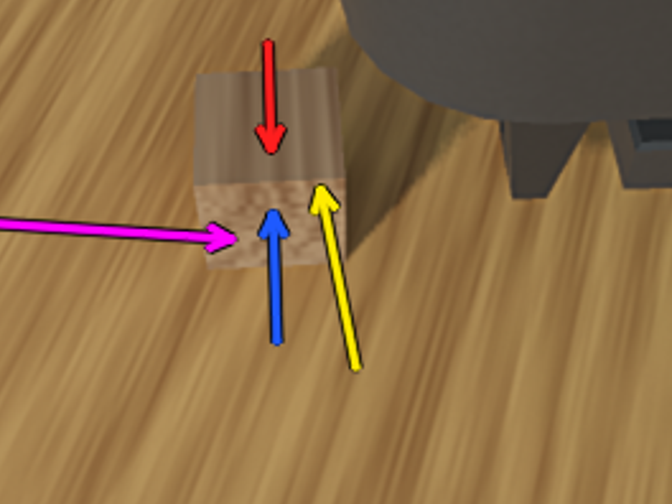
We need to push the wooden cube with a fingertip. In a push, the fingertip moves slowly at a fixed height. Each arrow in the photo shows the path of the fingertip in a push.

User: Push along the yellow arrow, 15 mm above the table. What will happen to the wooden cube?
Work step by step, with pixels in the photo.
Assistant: The push goes from (356, 367) to (320, 189).
In the photo, it goes mostly up.
The center of mass is at (271, 169). Projected to the push's height, it's at (269, 150).
The push's line passes right of the center of mass.
Pushing up, right of the center of mass, turns it counterclockwise.
Answer: It slides, and turns counterclockwise by about 25° (seen from above).
